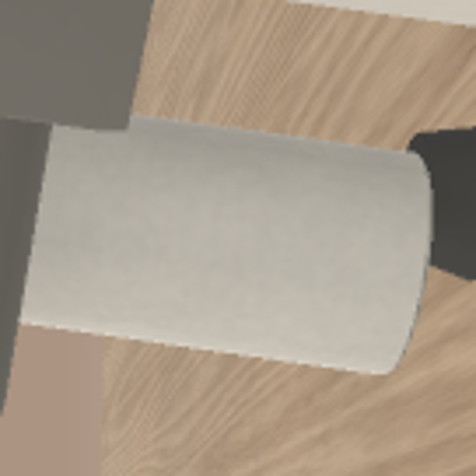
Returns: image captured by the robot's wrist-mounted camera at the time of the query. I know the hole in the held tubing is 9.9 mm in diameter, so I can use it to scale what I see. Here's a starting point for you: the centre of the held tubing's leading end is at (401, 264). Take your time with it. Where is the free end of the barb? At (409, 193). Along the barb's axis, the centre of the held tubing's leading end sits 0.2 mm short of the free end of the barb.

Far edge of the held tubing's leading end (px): (376, 258)
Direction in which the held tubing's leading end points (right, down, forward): [0.99, 0.14, -0.04]
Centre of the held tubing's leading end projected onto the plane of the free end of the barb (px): (403, 264)
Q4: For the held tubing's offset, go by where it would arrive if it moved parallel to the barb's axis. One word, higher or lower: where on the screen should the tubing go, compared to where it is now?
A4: higher
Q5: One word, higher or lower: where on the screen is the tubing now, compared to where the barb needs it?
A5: lower
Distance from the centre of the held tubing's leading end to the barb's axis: 4.5 mm
